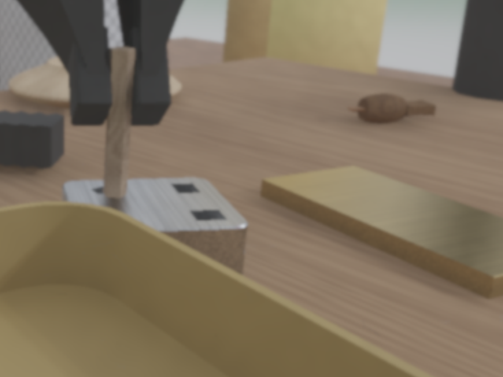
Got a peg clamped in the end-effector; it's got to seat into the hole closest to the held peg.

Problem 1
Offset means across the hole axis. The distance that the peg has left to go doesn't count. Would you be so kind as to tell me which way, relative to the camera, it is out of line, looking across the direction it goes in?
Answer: Toward the camera
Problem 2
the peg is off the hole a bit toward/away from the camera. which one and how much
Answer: toward, 4 mm
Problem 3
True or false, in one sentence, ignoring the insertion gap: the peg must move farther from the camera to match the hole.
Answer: True, it must move farther from the camera.
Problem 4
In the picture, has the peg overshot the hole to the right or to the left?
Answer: It has overshot to the right.
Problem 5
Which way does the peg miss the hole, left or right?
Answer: right
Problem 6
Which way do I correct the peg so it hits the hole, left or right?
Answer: left
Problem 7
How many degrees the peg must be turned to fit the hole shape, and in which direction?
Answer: 18° counterclockwise
